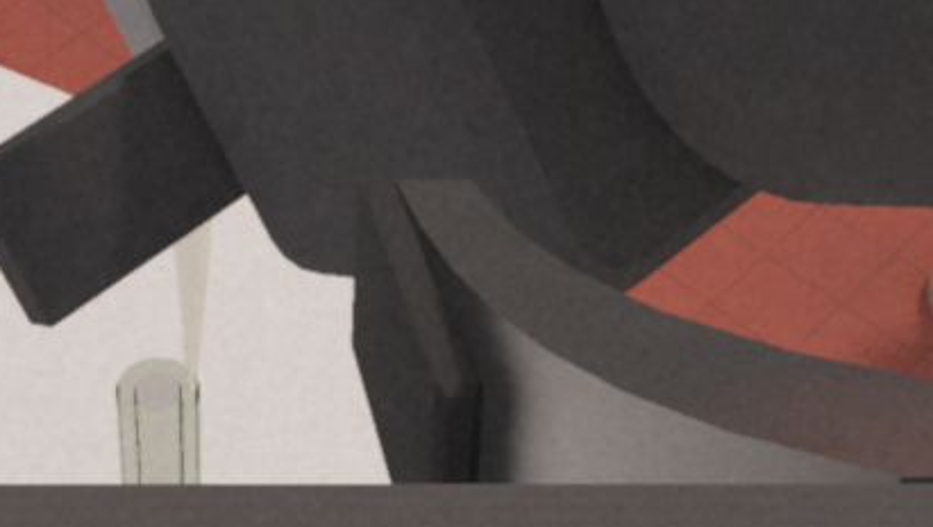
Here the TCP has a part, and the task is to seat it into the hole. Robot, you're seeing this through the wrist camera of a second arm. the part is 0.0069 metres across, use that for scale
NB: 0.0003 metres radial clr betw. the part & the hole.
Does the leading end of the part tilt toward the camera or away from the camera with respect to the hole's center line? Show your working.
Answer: Leading end at (192,387)
30 mm back along its center line: (192,269)
If it were straight, that would be at (190,262)
The difference has a component of 6.8 px toward the camera
At about 5.53 px/mm, that's 6.8 / 5.53 = 1.2 mm
Its upper end leans asin(1.2 / 30) = 2° that way, so its leading end points away from the camera
So: Away
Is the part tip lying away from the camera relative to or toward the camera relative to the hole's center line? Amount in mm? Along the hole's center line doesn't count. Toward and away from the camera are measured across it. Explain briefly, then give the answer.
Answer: Leading end at (192,387), hole at (157,391)
Gap along the axis ≈ 6.3 mm
Pushed straight in, it lands at (192,411)
Its miss has a component of 21.1 px toward the camera
Scale that way ≈ 5.27 px/mm
Offset = 21.1 / 5.27 = 4.0 mm
So: Toward, 4.0 mm
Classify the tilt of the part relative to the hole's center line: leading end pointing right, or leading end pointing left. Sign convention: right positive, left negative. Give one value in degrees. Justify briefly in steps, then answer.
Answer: Leading end at (192,387)
30 mm back along its center line: (192,269)
If it were straight, that would be at (190,262)
The difference has a component of 1.8 px right
At about 7.13 px/mm, that's 1.8 / 7.13 = 0.3 mm
Its upper end leans asin(0.3 / 30) = 1° that way, so its leading end points left
So: -1
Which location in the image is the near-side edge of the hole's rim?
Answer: (158,411)
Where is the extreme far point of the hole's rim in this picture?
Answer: (157,371)
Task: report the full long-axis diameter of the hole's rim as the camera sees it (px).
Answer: 48 px
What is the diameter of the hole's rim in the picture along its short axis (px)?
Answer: 39 px
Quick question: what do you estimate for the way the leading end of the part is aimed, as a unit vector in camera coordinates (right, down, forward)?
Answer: [0.02, 0.59, 0.81]
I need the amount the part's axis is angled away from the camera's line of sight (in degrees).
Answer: 33°
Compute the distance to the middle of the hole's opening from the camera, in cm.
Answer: 31.8 cm
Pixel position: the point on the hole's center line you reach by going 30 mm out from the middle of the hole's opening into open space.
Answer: (153,269)
